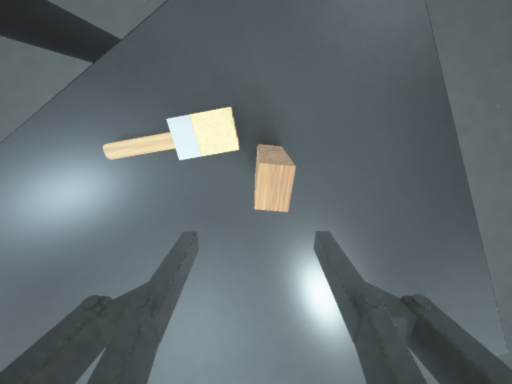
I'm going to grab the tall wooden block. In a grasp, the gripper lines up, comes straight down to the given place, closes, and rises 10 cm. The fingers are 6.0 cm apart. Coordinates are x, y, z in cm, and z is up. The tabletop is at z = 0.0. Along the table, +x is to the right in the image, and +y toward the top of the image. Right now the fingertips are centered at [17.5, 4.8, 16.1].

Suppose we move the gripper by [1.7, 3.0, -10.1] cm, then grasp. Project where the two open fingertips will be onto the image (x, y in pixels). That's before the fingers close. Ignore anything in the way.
[241, 148] and [306, 148]

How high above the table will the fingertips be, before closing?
6.0 cm

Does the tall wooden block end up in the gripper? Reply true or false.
false

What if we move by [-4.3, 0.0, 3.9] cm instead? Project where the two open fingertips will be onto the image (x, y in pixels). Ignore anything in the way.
[39, 309] and [217, 309]

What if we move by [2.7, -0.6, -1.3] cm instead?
[251, 235] and [354, 235]
